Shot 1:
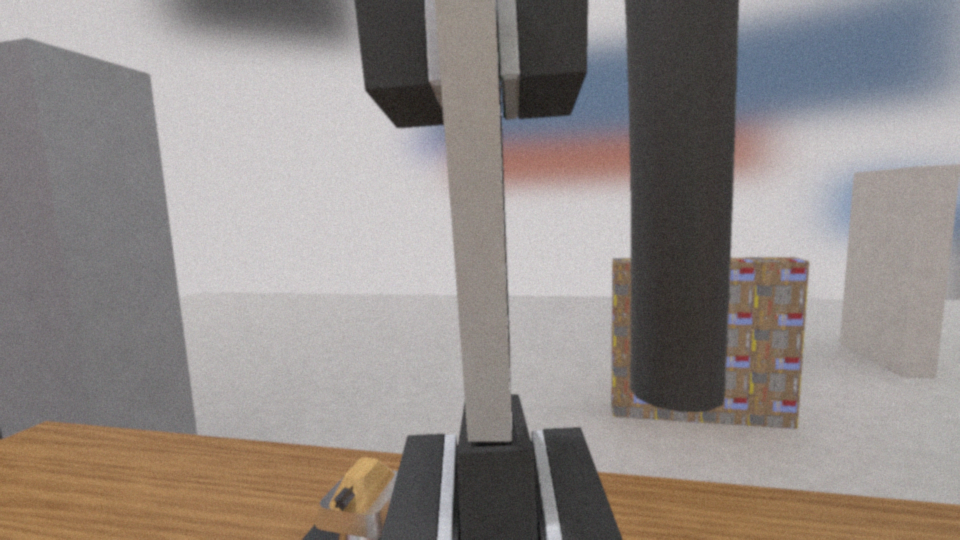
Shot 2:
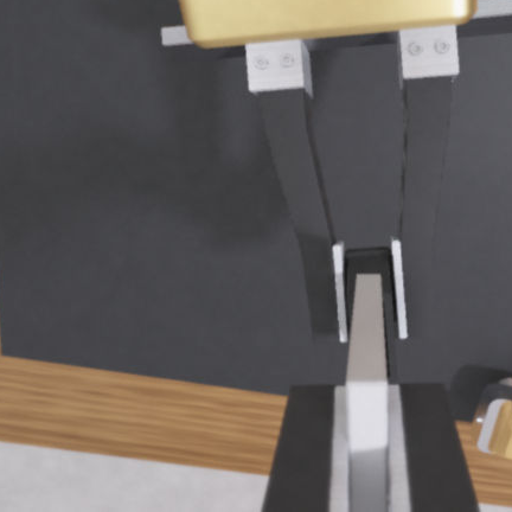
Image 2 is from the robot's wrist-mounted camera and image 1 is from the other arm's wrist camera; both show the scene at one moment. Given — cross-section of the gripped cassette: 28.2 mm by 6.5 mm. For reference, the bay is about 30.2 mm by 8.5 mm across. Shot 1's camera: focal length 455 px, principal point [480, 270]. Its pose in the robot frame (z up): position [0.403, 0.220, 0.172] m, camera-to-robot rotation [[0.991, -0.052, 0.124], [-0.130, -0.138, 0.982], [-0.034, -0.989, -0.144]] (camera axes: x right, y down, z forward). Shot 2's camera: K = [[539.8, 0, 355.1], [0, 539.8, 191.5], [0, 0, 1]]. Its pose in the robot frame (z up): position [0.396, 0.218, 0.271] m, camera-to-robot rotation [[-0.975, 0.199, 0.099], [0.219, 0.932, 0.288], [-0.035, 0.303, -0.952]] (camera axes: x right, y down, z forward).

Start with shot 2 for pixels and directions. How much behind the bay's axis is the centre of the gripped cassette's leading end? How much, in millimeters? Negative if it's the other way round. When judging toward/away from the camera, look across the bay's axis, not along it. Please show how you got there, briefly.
Shot 2: tip at [369, 323], bay at [373, 341]
Shot 1: tip at [492, 389], bay at [493, 418]
Let g be the gap along the axis, d the offset away from shot 2's camera, and s the offset to the right in shot 2
s ≈ -0.9 mm
In shot 2 it looks -4.8 mm out along the axis: 0.66 g + 0.75 d = -4.8
In shot 1 it looks 4.8 mm out along the axis: 0.95 g + 0.31 d + 0.01 s = 4.8
Solving: g = 10.0 mm, d = -15.2 mm
=> -15.2

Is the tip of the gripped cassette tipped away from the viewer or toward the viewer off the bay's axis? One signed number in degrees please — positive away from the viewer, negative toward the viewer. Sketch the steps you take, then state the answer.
If it were straight, the gripped cassette would be seen about 39° from end-on
It's seen about 21° from end-on
Its rear end leans 39 - 21 = 18° toward the viewer, so its tip points away from the viewer
=> 18

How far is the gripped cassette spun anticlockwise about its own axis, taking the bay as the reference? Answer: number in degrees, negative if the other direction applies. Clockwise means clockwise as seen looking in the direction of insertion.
-4

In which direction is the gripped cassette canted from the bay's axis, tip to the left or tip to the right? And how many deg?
right, 1°
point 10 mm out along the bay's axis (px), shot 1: [490, 370]
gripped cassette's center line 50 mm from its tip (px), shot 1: [477, 87]
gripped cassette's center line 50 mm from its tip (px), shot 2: [368, 422]
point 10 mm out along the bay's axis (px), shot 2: [374, 364]
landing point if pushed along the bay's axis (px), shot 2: [368, 301]
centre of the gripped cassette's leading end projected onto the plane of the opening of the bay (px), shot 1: [495, 446]
